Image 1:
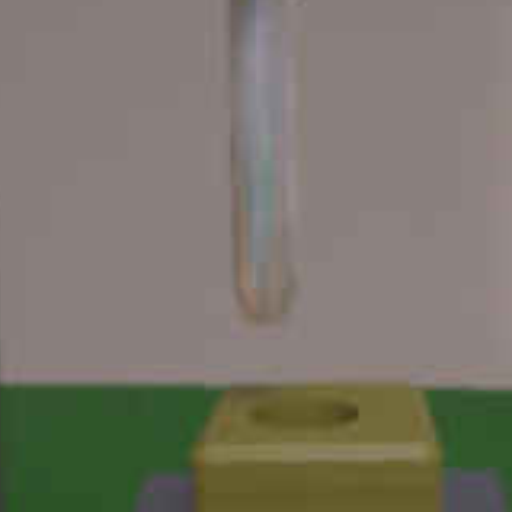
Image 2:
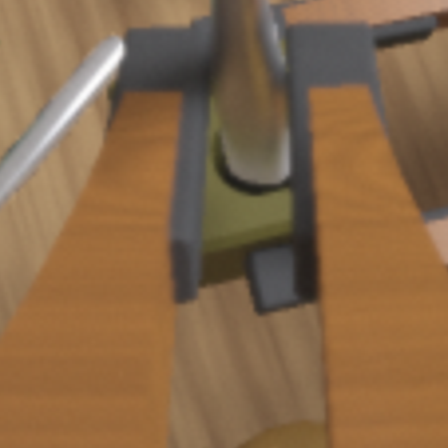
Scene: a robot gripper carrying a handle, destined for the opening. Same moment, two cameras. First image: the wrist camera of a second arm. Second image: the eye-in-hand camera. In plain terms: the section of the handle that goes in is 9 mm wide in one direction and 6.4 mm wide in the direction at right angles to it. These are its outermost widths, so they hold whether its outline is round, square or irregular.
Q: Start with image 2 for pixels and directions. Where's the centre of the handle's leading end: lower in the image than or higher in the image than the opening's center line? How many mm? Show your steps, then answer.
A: Leading end at (260, 165), opening at (264, 148)
Gap along the axis ≈ 11.6 mm
Pushed straight in, it lands at (262, 181)
Its miss has a component of 33.2 px down in the image
Scale that way ≈ 6.71 px/mm
Offset = 33.2 / 6.71 = 4.9 mm
Answer: 4.9 mm lower
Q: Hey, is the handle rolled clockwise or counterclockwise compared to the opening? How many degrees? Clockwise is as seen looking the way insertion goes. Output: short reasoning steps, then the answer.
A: Across its leading end, its midline runs from (241, 161) to (279, 169)
Matched to the opening, that would run from (241, 170) to (279, 160)
So it's rolled about 26° clockwise
Answer: 26° clockwise
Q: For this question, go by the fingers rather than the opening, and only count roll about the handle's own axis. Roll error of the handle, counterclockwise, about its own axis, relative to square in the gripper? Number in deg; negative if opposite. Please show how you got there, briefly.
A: Across its leading end, its midline runs from (241, 161) to (279, 169)
Square in the fingers, that would run from (240, 165) to (279, 164)
So it's rolled about 14° clockwise
Answer: -14
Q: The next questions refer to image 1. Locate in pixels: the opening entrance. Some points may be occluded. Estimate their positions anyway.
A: (305, 413)
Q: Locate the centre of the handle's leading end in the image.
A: (266, 321)
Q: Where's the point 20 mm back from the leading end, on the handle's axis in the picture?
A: (262, 161)
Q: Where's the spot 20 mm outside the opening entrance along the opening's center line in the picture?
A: (302, 254)
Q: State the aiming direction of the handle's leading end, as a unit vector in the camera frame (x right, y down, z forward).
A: [0.01, 0.97, 0.22]
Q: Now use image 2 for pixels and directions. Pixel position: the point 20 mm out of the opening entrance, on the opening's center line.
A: (261, 115)
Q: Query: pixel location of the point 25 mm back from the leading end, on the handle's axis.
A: (255, 124)
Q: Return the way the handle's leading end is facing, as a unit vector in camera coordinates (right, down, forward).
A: [-0.01, 0.34, 0.94]
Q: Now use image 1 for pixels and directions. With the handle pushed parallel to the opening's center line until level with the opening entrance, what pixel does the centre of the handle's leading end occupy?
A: (268, 411)
